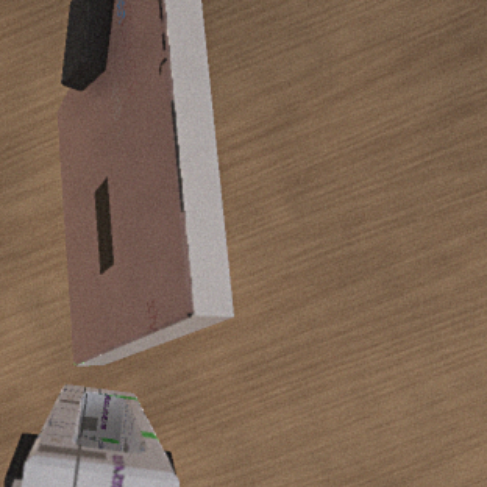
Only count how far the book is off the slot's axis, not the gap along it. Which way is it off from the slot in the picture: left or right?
Right
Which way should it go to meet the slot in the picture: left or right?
Left
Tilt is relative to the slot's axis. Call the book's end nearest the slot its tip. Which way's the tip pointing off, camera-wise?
Toward the camera.
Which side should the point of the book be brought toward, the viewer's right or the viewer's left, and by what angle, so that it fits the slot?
The viewer's left, 12°
